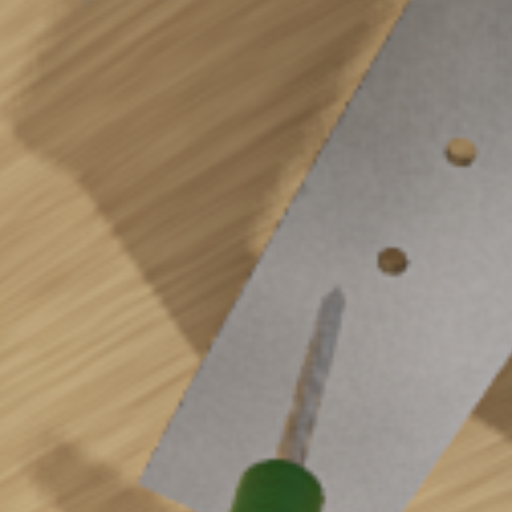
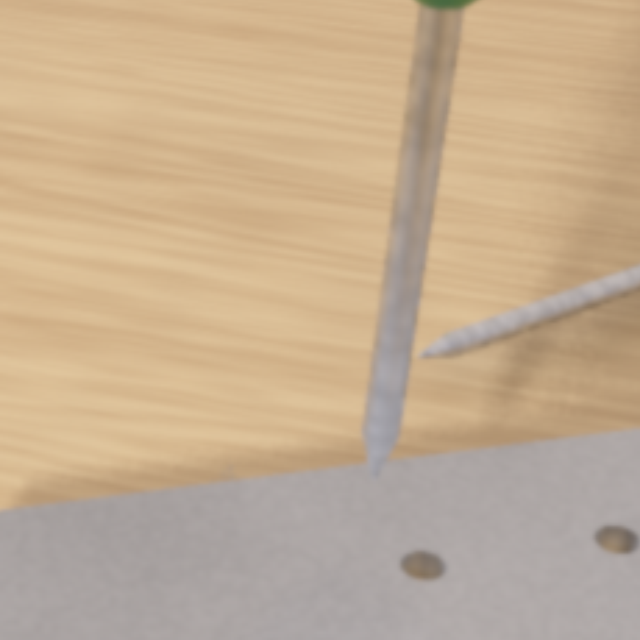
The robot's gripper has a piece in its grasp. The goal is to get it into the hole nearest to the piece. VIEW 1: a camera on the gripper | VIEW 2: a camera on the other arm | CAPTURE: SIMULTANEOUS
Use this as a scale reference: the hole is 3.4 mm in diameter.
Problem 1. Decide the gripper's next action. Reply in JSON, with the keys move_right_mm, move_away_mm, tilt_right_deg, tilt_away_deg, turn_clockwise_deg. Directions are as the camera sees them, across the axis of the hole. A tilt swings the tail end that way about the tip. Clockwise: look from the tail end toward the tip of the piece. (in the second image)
{"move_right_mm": 4.5, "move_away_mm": -2.7, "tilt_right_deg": 0, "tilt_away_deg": 0, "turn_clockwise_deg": 0}
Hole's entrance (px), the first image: [392, 261]
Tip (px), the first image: [338, 287]
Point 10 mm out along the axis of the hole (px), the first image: [382, 305]
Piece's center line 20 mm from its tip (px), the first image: [310, 384]
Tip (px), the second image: [374, 478]
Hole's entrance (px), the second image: [423, 565]
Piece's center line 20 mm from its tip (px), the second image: [408, 238]
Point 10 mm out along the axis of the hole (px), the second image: [441, 457]
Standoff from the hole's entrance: 5.4 mm
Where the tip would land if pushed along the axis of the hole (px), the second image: [366, 534]
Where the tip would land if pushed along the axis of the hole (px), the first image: [345, 264]
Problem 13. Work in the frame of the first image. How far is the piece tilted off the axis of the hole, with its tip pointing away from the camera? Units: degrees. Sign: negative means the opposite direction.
0
